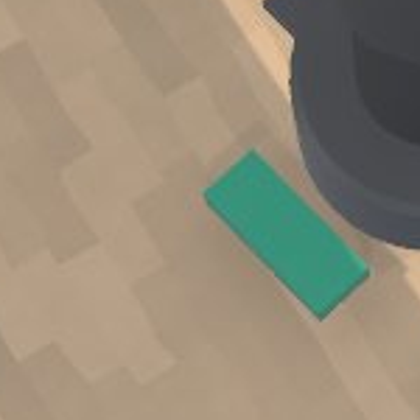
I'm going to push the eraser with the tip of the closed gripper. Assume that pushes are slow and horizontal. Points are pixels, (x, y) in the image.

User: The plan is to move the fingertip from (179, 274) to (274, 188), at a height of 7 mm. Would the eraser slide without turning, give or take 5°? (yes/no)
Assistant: no
